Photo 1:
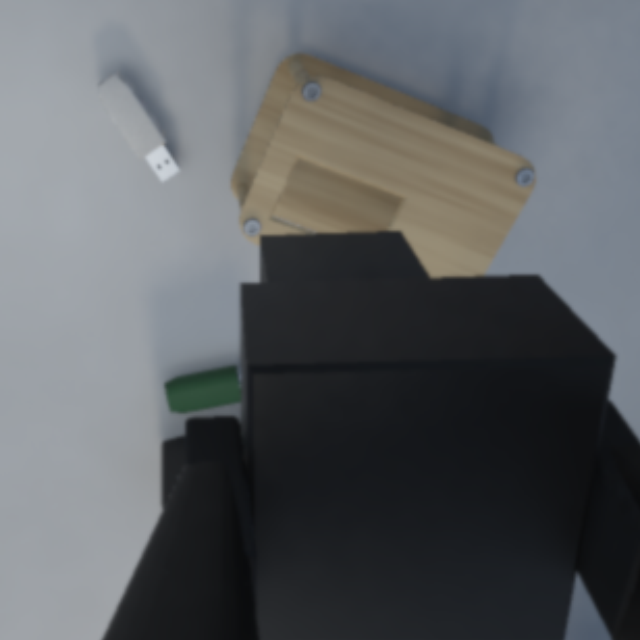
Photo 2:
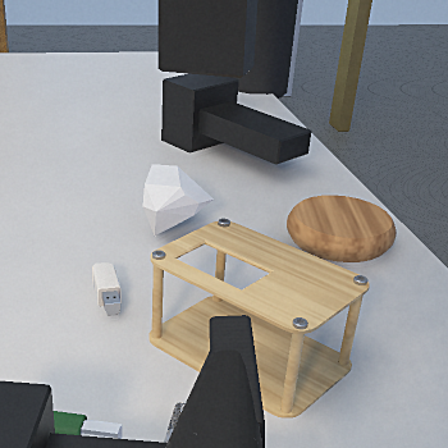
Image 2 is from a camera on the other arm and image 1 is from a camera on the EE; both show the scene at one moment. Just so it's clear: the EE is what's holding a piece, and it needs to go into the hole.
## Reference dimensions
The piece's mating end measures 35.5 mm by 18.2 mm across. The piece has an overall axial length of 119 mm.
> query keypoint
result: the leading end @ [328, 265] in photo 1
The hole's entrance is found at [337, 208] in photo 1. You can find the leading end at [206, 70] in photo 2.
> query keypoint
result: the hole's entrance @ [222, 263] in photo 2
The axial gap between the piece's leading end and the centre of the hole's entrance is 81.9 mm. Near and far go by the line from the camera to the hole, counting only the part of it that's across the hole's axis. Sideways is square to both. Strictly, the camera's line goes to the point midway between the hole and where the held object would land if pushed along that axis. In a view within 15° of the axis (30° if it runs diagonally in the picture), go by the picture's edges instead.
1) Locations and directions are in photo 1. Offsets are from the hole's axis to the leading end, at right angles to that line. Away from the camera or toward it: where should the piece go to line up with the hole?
Away from it
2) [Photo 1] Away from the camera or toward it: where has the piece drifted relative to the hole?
Toward it
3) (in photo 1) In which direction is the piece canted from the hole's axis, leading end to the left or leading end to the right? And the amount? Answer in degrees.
1.1° right
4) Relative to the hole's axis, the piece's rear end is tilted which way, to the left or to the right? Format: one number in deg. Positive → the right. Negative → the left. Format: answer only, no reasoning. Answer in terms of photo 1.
-1.1
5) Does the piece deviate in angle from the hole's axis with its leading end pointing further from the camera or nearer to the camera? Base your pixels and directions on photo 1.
Further
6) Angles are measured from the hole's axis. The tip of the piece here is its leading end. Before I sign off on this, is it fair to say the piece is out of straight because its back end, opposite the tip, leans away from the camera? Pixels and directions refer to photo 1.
No
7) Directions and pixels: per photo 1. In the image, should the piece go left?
No
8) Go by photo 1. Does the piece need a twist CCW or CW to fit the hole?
It needs a 23.5° twist CW.
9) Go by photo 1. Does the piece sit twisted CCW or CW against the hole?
It sits twisted 23.5° CCW.
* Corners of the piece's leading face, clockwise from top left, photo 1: [264, 238], [394, 233], [391, 292], [264, 296]
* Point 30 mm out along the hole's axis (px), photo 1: [353, 237]
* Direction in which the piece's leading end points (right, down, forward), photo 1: [0.05, -0.45, 0.89]
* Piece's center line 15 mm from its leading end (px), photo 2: [207, 32]
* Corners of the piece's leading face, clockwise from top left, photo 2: [162, 71], [174, 64], [250, 70], [240, 78]
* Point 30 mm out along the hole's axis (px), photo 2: [227, 203]
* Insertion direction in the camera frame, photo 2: [-0.04, 0.83, 0.56]
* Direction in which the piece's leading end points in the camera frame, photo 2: [-0.01, 0.86, 0.50]
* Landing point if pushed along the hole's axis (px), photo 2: [195, 246]
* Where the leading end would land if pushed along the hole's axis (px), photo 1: [290, 178]
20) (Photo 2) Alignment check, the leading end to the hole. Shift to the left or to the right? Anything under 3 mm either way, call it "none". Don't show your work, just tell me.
Right
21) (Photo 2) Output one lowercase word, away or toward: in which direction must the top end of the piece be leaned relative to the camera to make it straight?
toward
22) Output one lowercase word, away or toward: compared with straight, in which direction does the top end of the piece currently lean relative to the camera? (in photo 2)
away
